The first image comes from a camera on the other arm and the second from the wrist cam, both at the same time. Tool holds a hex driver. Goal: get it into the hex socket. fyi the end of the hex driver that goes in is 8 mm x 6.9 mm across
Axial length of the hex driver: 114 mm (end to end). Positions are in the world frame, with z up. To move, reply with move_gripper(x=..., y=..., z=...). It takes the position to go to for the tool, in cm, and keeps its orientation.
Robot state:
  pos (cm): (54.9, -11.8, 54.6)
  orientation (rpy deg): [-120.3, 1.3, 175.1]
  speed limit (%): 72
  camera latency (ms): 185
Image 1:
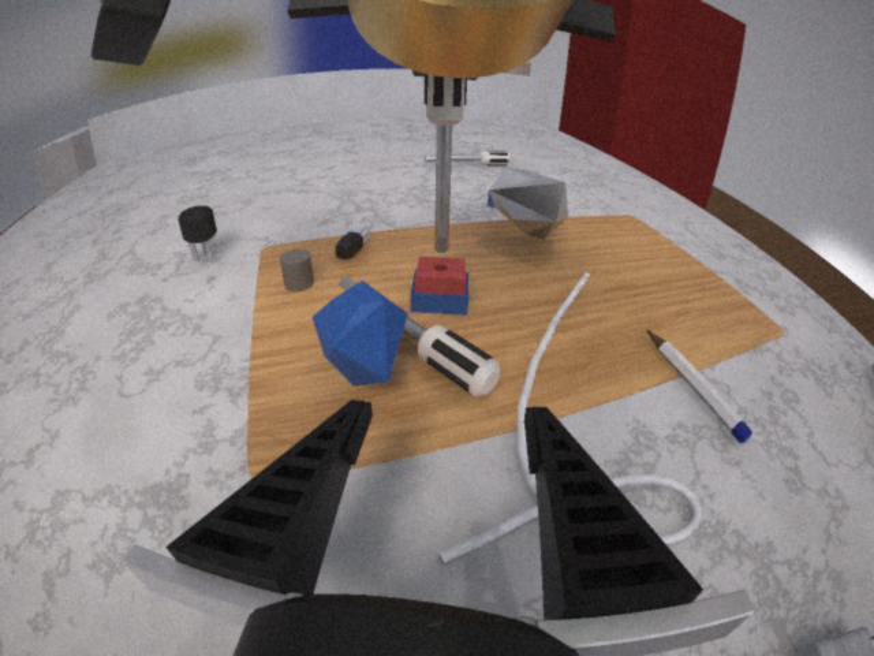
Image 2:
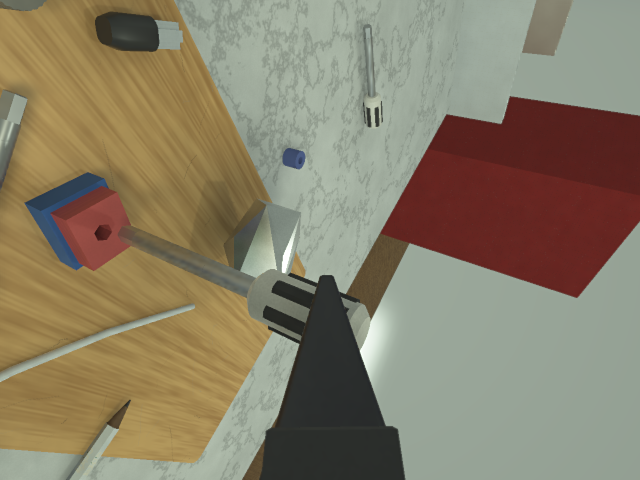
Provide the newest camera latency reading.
185 ms
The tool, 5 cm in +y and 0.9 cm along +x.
move_gripper(x=55.8, y=-6.8, z=54.6)
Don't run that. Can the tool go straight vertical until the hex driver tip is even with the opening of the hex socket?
move_gripper(x=54.9, y=-11.8, z=53.7)
